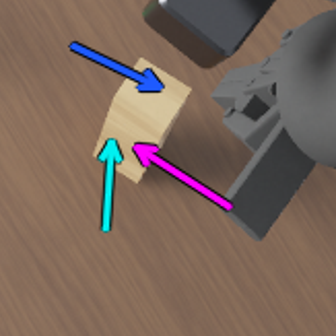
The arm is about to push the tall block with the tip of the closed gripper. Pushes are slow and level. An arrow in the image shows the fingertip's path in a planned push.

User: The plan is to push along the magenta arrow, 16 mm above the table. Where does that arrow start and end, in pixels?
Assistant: From (228, 206) to (137, 147)

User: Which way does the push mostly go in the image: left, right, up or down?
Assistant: left

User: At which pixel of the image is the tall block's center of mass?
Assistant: (139, 124)

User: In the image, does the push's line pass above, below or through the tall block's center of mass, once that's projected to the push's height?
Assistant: Through it

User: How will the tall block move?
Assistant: It slides along with almost no turn.
